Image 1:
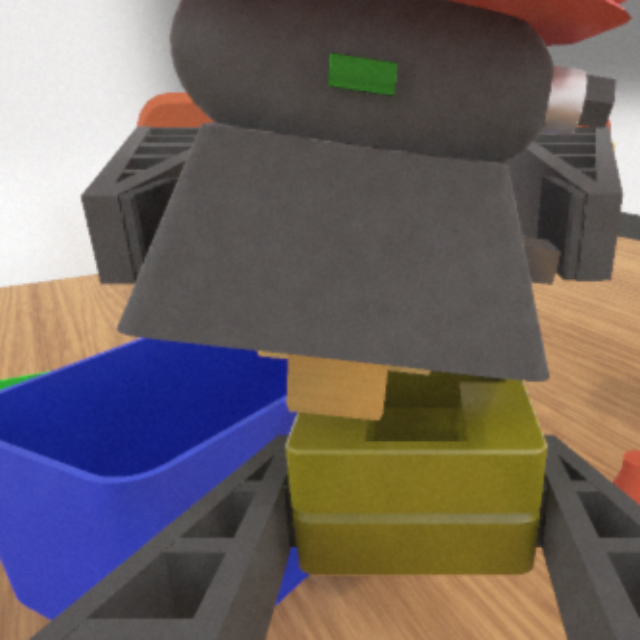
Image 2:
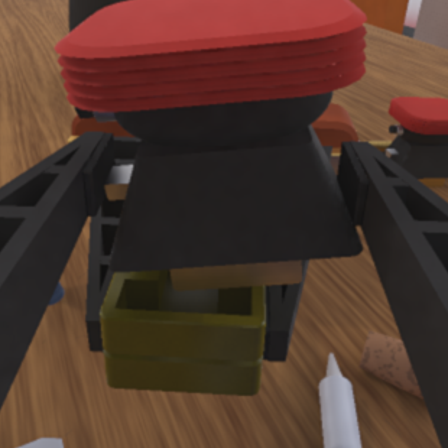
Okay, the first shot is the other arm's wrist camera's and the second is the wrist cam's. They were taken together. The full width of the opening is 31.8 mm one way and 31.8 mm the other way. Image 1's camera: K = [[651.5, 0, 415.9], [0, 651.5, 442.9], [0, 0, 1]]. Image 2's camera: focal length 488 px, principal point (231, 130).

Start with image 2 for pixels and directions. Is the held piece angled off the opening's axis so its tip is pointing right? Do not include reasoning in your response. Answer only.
yes

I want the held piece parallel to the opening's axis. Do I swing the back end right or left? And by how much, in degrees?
right, 7°

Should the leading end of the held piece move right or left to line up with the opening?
left

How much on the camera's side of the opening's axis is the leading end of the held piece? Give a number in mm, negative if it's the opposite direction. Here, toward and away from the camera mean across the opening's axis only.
-2

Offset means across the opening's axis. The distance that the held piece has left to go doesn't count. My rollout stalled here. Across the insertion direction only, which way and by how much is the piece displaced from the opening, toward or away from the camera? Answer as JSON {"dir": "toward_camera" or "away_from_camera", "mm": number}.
{"dir": "away_from_camera", "mm": 2}

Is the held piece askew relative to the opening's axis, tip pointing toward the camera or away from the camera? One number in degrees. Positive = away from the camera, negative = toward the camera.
1

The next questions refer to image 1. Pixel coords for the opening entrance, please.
(416, 396)

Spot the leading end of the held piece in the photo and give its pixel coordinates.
(342, 379)

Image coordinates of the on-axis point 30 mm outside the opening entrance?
(416, 208)

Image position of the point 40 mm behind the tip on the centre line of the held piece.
(365, 100)

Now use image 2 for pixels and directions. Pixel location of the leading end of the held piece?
(237, 248)

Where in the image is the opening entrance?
(190, 266)

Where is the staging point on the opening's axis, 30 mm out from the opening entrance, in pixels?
(191, 164)

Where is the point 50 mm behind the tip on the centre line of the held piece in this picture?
(217, 65)

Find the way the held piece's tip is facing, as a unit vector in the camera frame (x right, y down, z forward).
[0.09, 0.90, 0.42]

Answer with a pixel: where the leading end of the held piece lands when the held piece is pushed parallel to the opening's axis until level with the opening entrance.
(237, 261)

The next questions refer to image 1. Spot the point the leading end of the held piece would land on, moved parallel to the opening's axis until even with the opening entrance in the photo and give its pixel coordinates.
(343, 404)

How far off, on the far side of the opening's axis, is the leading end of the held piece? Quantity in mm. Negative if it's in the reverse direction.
-2

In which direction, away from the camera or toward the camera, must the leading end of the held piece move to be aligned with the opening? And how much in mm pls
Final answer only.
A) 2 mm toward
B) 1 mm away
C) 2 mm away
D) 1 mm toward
C

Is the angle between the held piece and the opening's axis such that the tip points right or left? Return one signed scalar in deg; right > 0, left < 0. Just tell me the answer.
-8

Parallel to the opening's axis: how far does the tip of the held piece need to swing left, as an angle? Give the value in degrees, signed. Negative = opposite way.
-8
